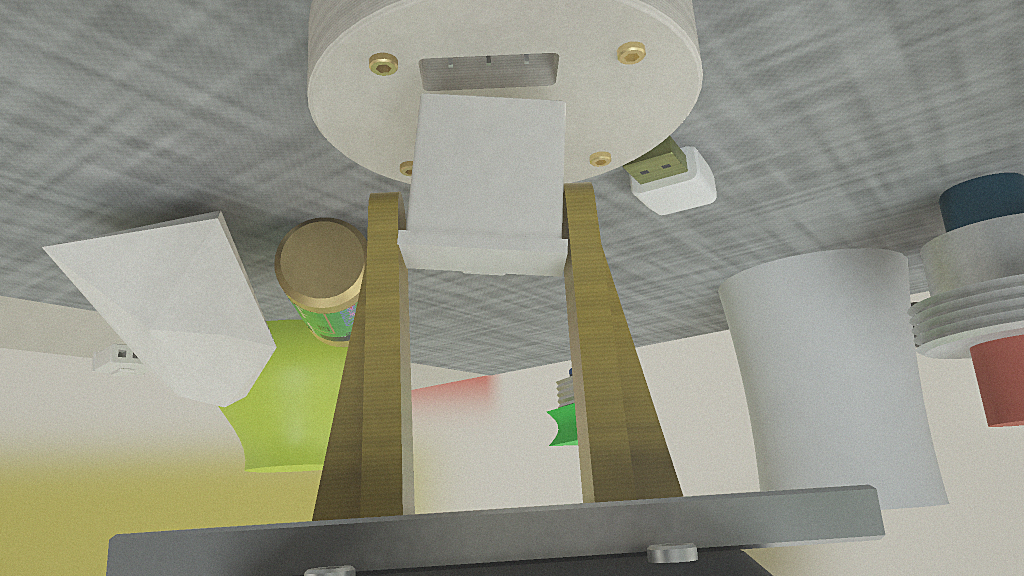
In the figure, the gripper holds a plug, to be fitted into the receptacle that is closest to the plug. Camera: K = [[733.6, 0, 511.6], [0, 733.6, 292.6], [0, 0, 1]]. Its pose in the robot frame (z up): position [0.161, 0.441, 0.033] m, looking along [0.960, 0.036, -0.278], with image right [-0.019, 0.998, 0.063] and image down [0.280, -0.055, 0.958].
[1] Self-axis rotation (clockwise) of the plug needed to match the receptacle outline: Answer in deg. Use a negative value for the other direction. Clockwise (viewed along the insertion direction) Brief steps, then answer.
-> Across its leading end, its midline runs from [422, 108] to [564, 115]
Matched to the receptacle, that would run from [422, 108] to [564, 115]
So it's rolled about 0°
Answer: 0

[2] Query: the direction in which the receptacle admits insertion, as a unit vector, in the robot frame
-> [0.00, 0.00, -1.00]

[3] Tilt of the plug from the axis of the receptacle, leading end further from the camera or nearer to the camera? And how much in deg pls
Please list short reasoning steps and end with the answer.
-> Leading end at [493, 112]
20 mm back along its center line: [484, 235]
If it were straight, that would be at [501, 238]
The difference has a component of 2.6 px nearer to the camera
At about 2.52 px/mm, that's 2.6 / 2.52 = 1.0 mm
Its back end leans asin(1.0 / 20) = 3° that way, so its leading end points further from the camera
Answer: Further, 3 deg

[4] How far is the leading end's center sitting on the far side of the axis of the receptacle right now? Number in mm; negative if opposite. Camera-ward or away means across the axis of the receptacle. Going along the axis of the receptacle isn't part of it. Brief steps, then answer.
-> Leading end at [493, 112], receptacle at [489, 72]
Gap along the axis ≈ 9.4 mm
Pushed straight in, it lands at [489, 56]
Its miss has a component of 15.8 px nearer to the camera
Scale that way ≈ 3.74 px/mm
Offset = 15.8 / 3.74 = 4.2 mm
Answer: -4.2

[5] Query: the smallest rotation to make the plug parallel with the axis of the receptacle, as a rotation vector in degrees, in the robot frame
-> [-7, 3, 0]

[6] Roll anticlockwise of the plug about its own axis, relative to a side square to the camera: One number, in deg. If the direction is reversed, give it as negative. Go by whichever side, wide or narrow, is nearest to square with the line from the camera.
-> 3
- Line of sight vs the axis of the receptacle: 57 deg
